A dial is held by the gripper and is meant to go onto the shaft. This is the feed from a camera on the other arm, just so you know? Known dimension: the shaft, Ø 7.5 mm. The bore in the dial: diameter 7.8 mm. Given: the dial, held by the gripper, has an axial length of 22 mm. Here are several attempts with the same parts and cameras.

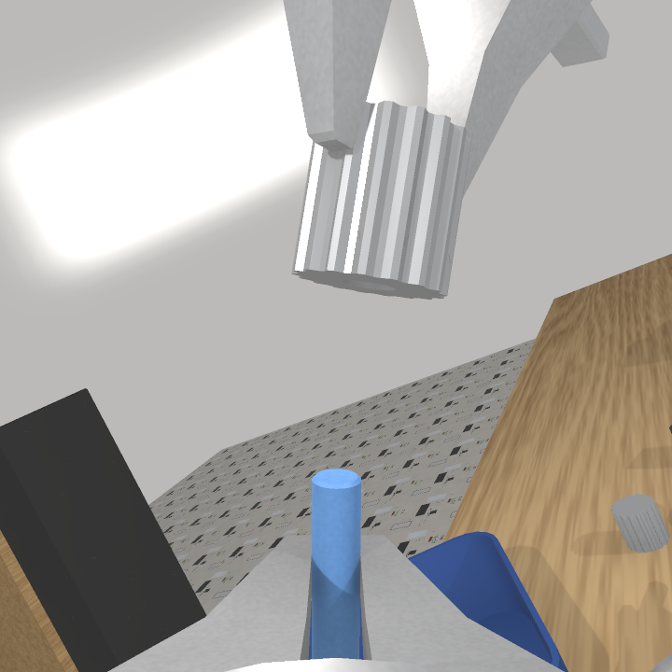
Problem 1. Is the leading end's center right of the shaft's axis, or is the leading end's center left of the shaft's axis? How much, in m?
right, 0.0044 m
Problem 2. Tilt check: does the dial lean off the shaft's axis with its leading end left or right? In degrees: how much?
left, 8.5 degrees
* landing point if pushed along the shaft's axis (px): (366, 480)
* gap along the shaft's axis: 0.0289 m

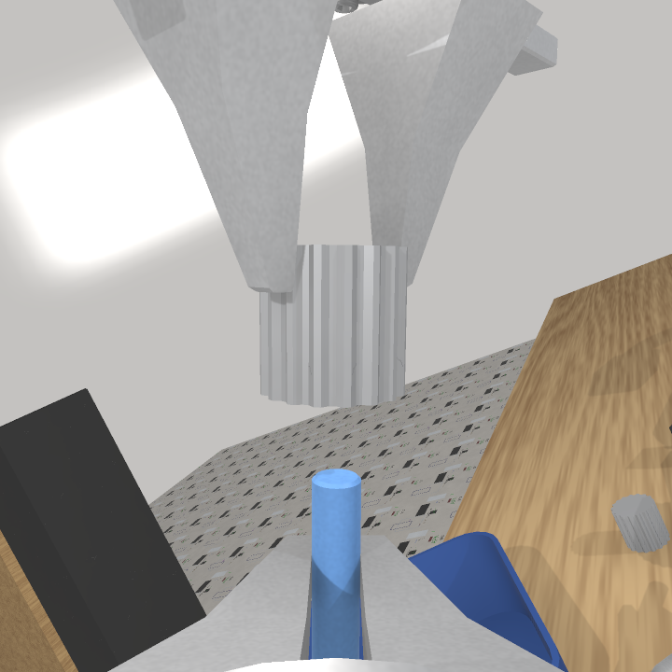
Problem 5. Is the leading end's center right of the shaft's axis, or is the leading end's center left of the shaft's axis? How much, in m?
left, 0.0007 m
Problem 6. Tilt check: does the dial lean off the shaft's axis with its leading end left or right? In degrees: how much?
0.0 degrees
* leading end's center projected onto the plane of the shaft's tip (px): (332, 468)
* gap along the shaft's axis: 0.0125 m

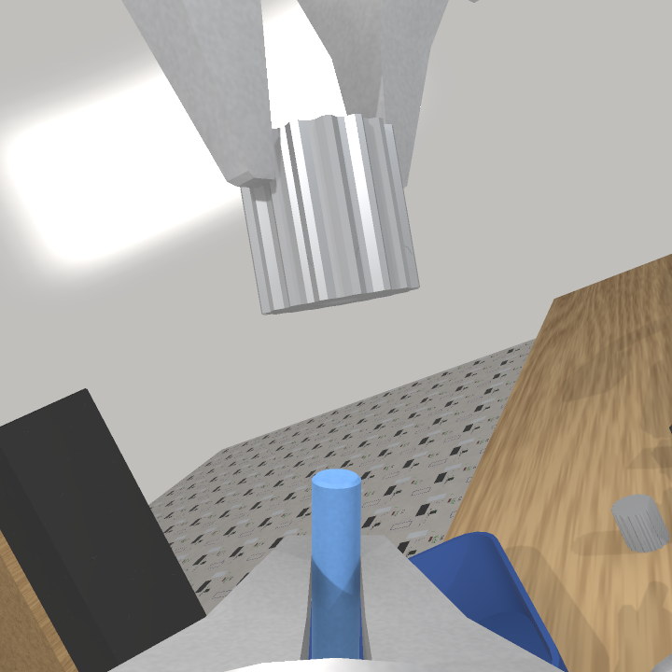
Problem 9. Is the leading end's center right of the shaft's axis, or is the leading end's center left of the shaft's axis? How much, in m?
right, 0.0004 m
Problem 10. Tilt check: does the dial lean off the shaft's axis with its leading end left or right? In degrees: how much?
right, 10.0 degrees
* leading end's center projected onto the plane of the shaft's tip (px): (339, 486)
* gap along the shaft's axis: 0.0268 m

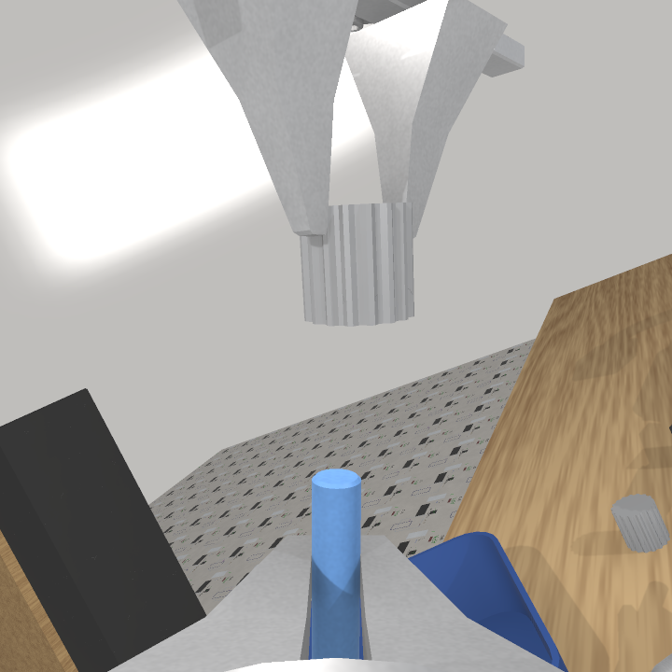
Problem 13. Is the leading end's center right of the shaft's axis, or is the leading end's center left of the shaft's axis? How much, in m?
right, 0.0036 m
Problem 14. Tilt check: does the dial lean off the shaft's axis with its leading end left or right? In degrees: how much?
right, 2.9 degrees
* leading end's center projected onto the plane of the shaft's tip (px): (357, 420)
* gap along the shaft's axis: 0.0216 m

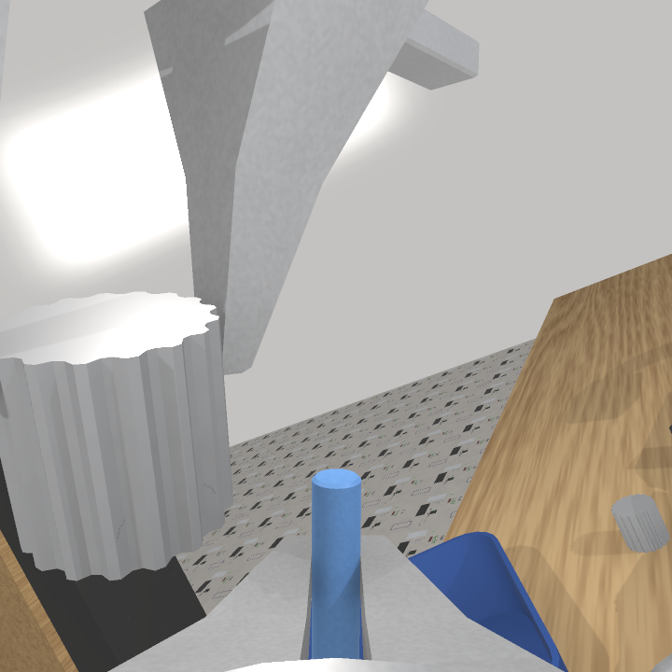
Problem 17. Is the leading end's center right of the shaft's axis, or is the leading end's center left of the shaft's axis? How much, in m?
left, 0.0261 m
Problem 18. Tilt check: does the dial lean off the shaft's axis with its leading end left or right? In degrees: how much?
right, 2.6 degrees
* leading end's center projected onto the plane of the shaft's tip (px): (133, 548)
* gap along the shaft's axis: 0.0047 m

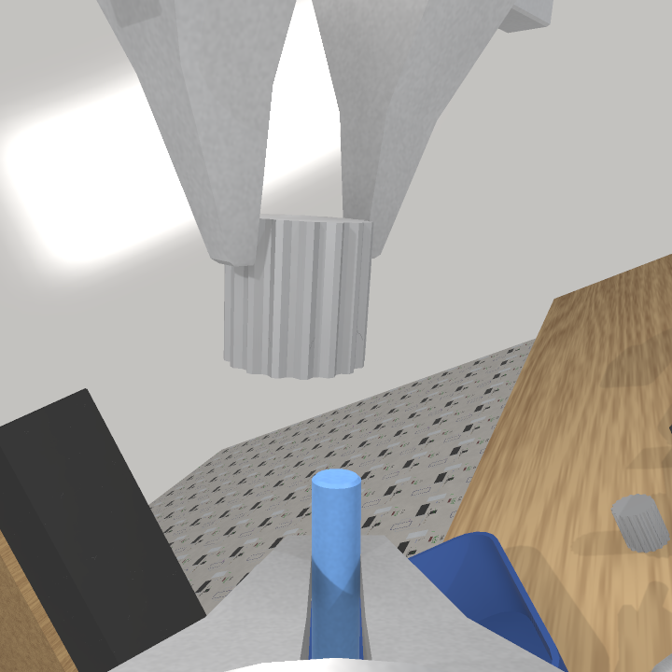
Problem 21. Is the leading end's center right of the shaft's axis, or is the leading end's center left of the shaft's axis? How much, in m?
left, 0.0065 m
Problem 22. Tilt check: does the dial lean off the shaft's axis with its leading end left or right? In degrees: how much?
left, 2.5 degrees
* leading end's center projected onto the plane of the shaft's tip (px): (295, 461)
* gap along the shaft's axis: 0.0171 m
